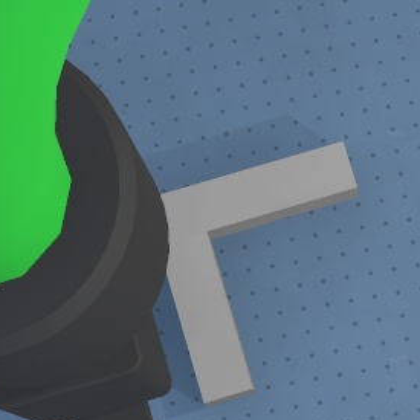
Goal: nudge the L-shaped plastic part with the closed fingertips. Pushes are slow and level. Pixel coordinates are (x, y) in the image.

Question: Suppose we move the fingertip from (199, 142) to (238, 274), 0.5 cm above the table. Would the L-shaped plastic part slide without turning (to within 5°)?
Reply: Yes.
